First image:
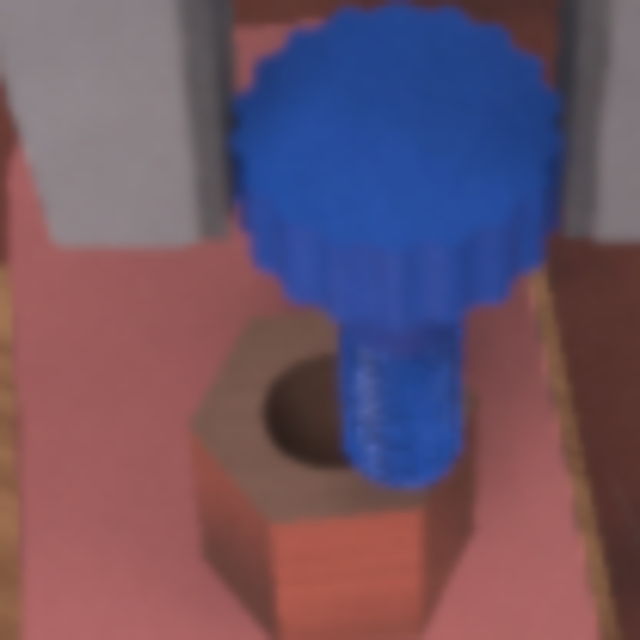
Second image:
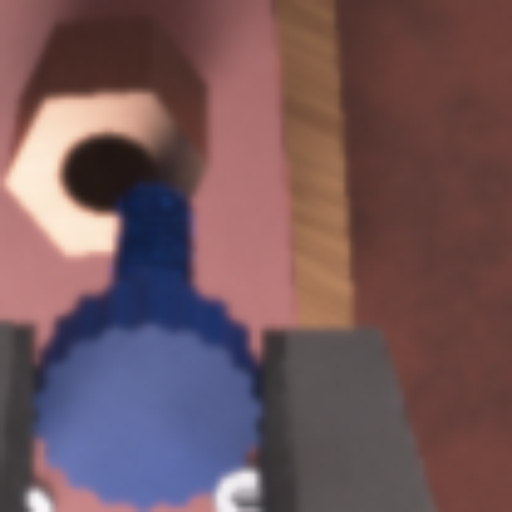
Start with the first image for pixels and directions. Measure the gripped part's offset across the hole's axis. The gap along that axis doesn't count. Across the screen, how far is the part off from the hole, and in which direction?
3.5 mm to the right
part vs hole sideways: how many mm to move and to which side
3.5 mm, left
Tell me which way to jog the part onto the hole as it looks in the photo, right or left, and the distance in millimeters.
Left, 3.5 millimeters
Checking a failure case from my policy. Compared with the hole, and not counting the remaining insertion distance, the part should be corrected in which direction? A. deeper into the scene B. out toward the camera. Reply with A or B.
A
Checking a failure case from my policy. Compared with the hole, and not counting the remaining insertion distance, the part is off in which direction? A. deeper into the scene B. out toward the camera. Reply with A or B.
B
